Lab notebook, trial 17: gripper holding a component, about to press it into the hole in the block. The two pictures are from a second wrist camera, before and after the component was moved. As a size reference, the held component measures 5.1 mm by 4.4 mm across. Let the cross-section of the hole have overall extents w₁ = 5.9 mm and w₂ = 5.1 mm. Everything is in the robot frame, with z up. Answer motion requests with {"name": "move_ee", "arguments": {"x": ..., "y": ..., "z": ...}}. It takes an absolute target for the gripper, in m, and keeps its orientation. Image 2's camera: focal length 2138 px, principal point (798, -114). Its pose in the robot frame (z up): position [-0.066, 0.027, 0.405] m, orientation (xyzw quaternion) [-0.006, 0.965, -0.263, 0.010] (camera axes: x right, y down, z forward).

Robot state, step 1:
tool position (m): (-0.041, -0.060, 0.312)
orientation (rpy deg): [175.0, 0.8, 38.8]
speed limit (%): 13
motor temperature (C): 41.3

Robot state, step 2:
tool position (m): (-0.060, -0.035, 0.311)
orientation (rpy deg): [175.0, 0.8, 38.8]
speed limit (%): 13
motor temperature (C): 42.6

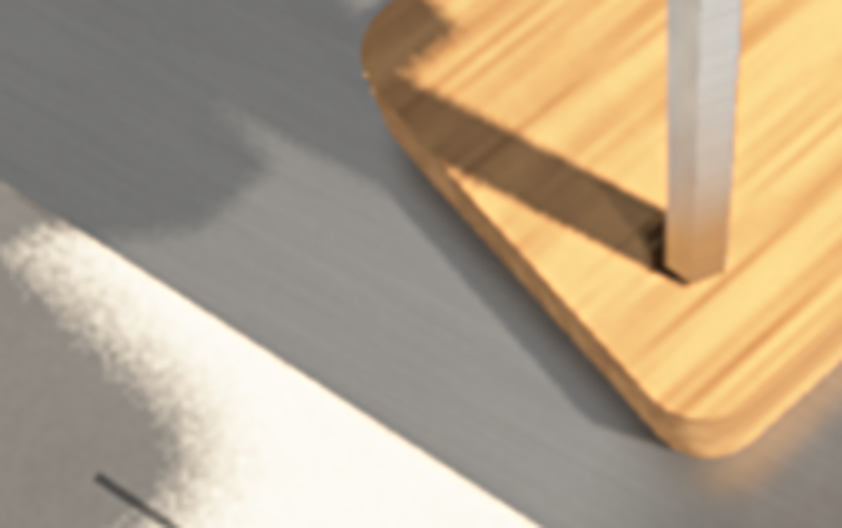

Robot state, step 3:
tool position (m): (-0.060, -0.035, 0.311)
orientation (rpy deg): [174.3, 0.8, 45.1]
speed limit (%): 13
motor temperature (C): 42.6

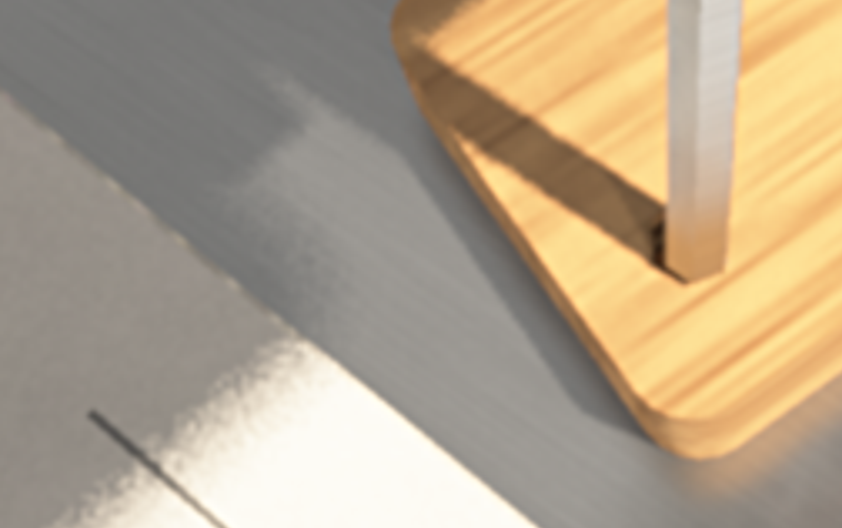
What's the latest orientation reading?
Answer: [174.3, 0.8, 45.1]
